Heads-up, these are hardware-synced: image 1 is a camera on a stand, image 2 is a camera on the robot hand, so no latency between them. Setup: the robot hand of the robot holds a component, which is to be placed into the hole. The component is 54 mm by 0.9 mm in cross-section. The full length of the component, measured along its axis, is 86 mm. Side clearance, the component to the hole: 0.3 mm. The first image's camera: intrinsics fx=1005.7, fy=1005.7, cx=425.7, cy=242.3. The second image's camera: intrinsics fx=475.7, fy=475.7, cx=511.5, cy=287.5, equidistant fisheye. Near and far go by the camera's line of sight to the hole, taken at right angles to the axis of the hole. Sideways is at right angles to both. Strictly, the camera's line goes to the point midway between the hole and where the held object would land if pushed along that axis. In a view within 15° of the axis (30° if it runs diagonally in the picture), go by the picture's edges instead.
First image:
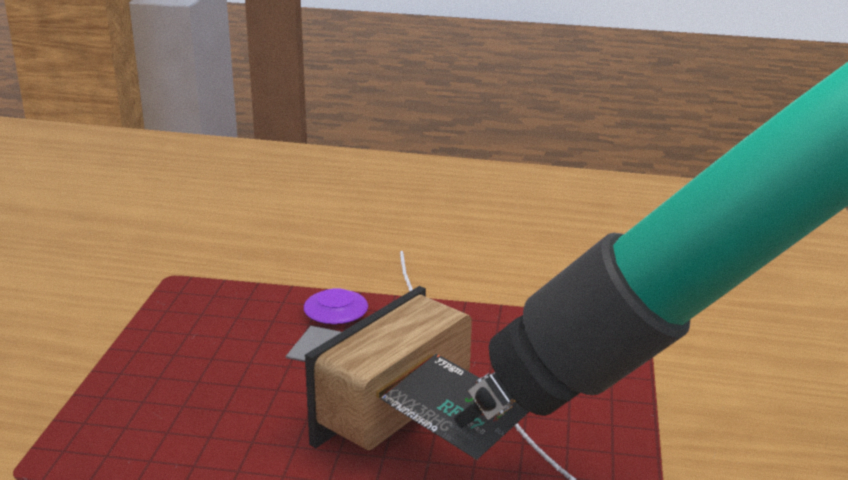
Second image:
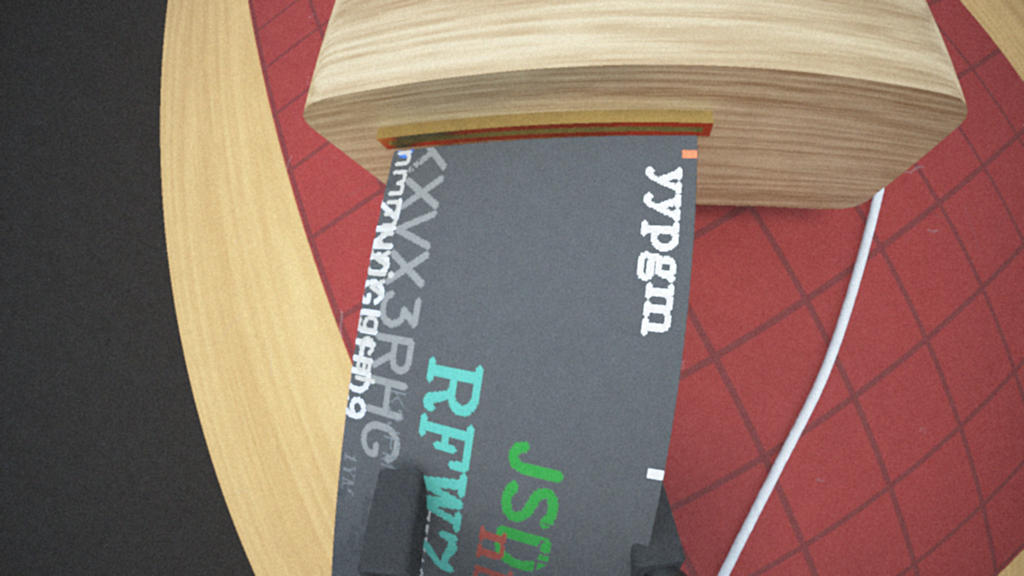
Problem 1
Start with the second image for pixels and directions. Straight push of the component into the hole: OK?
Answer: Not yet. Tilt the component's rear end 5 degrees right, pivoting on its tip. Turn it 12 degrees clockwise, as seen from its rear end. Shift the component 1.7 mm right and 1.9 mm away from the camera. Then push it straight in.

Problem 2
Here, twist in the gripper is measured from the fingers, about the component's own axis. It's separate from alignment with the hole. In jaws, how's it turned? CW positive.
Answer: -25°

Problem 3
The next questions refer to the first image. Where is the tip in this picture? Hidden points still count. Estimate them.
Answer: (408, 375)

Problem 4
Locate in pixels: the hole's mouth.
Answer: (407, 376)

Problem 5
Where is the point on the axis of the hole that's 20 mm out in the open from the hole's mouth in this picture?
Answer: (429, 387)

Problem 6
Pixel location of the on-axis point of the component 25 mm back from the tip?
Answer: (435, 391)

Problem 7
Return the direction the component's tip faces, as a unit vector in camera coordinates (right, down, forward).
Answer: [-0.71, -0.34, 0.62]

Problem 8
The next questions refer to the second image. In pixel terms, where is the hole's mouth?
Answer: (536, 131)

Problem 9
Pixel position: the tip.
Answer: (525, 140)

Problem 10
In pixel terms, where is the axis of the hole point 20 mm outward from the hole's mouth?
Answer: (531, 247)

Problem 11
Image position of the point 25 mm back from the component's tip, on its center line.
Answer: (501, 293)

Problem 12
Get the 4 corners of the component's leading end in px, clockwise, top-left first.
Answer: (399, 150), (687, 134), (688, 137), (402, 152)

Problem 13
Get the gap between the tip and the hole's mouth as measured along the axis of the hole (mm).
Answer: 2.7

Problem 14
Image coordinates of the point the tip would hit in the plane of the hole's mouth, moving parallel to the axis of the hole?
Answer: (526, 125)

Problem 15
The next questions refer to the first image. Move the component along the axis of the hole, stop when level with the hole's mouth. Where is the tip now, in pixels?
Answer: (405, 374)
